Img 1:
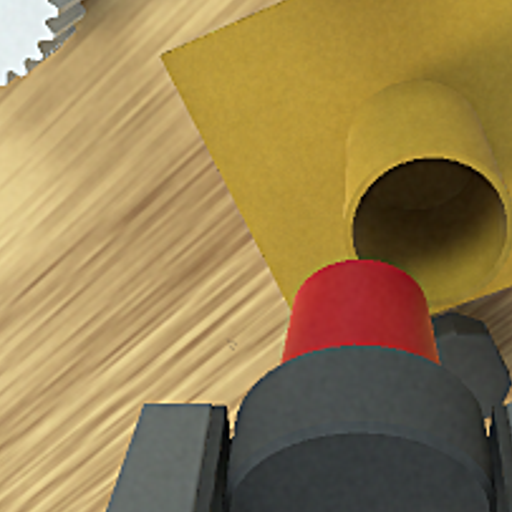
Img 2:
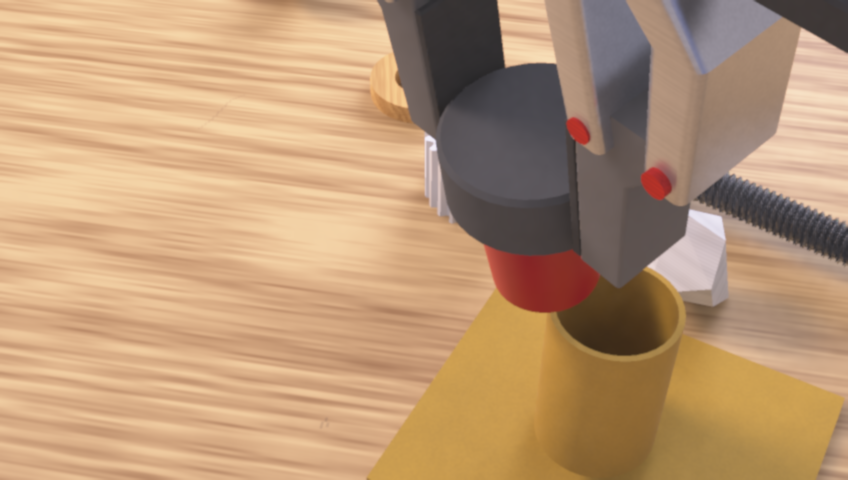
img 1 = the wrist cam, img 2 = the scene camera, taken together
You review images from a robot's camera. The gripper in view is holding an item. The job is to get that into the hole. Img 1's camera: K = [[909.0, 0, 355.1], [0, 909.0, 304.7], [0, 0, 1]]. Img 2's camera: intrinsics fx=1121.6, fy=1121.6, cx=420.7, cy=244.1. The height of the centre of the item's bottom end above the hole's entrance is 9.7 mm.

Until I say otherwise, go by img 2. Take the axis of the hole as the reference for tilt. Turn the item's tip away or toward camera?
toward
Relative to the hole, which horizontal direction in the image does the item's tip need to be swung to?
Left
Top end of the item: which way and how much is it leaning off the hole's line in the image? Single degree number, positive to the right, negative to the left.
-7°
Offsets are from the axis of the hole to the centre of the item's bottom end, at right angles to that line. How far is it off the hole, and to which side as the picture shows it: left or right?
15.9 mm to the left
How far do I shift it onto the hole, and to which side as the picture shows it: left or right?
15.9 mm to the right
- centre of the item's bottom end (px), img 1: (360, 314)
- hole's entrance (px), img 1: (429, 231)
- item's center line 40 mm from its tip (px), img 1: (359, 506)
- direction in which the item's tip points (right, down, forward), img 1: [0.01, -0.62, 0.78]
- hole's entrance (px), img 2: (616, 307)
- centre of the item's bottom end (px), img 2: (546, 268)
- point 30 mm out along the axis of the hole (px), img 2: (636, 206)
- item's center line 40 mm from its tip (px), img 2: (534, 138)
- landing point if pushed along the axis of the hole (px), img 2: (542, 298)
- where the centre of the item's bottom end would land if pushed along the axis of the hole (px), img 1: (360, 287)
